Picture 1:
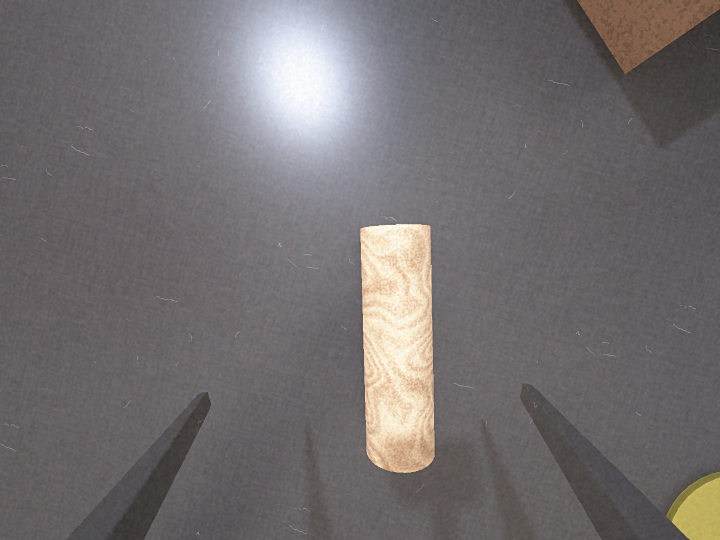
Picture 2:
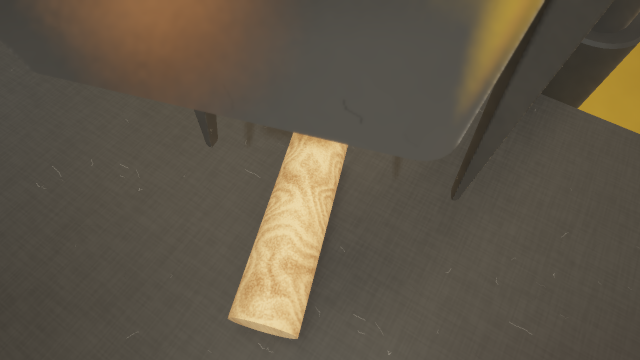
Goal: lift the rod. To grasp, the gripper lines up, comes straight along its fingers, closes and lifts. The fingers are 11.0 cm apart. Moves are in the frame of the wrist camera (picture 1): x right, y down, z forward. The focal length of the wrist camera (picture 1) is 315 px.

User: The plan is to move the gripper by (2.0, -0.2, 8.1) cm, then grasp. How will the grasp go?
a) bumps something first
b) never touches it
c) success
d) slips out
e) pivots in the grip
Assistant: c

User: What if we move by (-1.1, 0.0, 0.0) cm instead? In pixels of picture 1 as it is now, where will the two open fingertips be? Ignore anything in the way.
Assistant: (177, 398) and (488, 390)

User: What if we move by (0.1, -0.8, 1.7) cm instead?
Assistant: (232, 360) and (502, 353)

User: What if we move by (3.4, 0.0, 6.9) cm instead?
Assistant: (325, 349) and (517, 344)

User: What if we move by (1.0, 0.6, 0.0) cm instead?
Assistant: (238, 414) and (550, 406)
